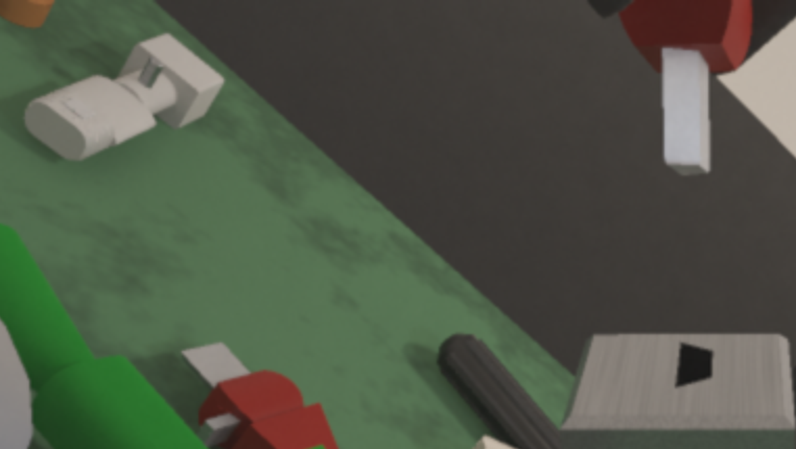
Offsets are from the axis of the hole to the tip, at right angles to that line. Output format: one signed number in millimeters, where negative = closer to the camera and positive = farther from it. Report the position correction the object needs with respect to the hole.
3.8
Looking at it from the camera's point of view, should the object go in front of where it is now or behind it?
behind
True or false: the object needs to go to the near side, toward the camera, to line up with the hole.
False
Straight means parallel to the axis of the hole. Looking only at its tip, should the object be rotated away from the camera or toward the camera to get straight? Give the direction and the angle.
Away from the camera, 21°
